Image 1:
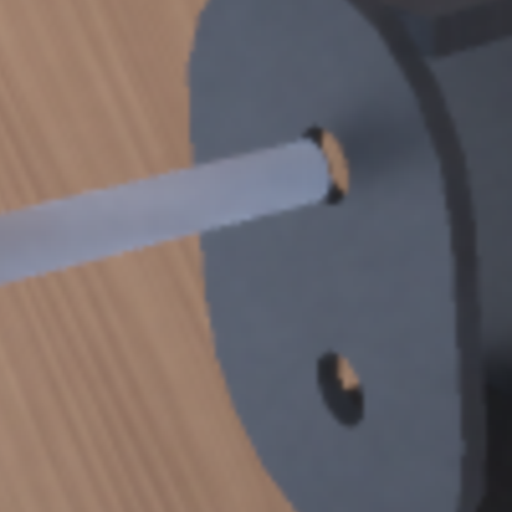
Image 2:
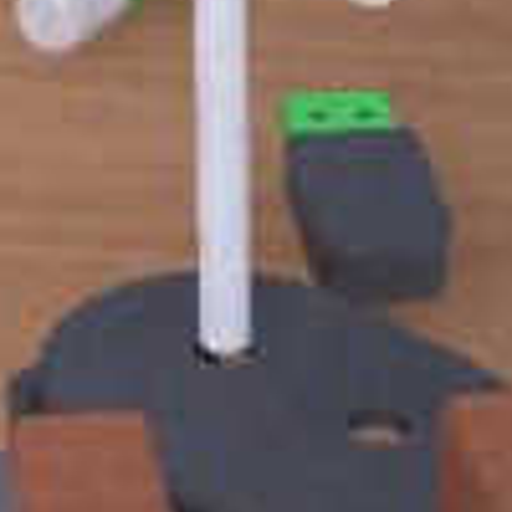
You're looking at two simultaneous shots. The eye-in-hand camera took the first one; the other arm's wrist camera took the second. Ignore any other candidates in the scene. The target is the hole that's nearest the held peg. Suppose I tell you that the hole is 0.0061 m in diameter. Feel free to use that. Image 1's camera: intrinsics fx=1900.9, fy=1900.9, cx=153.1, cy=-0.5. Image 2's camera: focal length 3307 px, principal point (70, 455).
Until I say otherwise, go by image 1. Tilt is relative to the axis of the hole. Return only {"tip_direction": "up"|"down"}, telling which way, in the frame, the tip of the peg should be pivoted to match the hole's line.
{"tip_direction": "up"}
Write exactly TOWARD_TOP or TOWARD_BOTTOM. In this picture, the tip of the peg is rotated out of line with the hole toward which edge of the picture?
TOWARD_BOTTOM
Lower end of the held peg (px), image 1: (319, 168)
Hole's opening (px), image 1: (323, 165)
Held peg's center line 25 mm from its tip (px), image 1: (24, 242)
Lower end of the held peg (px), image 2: (225, 347)
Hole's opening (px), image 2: (225, 348)
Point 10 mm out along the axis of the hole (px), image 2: (228, 255)
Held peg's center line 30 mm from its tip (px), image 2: (220, 50)
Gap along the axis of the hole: 0.3 mm
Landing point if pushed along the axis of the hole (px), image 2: (225, 349)
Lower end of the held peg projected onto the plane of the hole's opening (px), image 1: (322, 167)
